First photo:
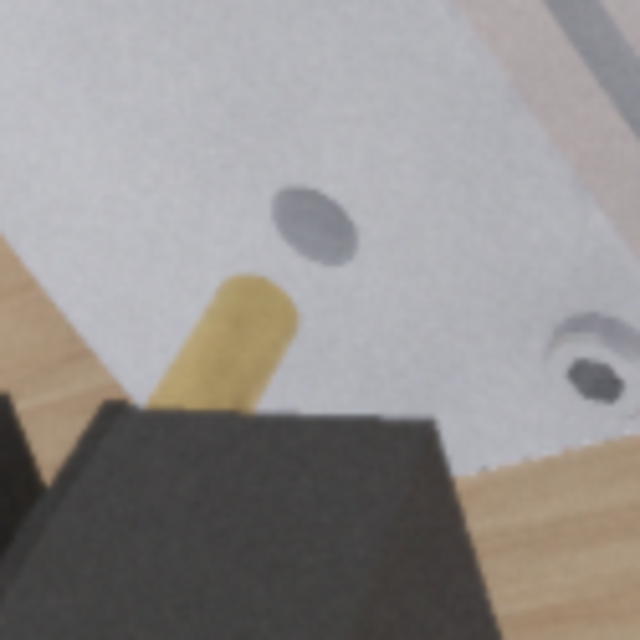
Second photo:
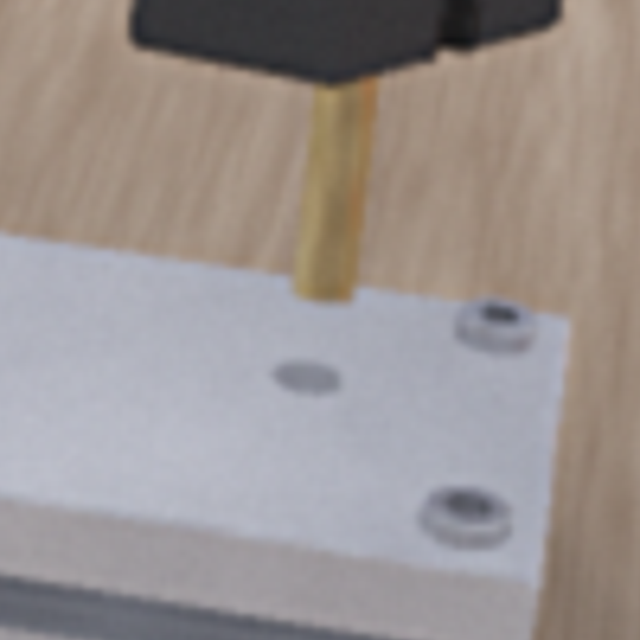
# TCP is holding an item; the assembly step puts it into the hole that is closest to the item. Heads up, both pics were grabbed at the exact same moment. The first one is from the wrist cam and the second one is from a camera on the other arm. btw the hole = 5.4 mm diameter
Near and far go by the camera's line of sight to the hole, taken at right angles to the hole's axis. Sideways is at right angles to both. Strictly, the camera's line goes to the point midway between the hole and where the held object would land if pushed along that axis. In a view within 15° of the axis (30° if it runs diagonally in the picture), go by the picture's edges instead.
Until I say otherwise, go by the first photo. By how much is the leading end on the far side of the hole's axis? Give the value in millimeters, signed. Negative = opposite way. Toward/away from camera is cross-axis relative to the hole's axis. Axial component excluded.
0.2
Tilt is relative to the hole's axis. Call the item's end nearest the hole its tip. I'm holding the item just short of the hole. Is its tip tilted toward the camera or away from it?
Away from the camera.
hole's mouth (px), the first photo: [314, 226]
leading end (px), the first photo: [257, 311]
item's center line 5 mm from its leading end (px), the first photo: [224, 366]
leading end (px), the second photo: [323, 295]
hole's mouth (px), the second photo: [309, 378]
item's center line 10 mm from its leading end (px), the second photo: [338, 163]
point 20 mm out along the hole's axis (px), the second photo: [341, 133]
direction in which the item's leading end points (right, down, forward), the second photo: [-0.07, 0.96, 0.28]
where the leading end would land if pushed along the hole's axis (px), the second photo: [312, 379]
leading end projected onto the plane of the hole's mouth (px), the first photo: [315, 230]
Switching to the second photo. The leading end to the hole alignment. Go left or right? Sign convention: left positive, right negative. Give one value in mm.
0.2
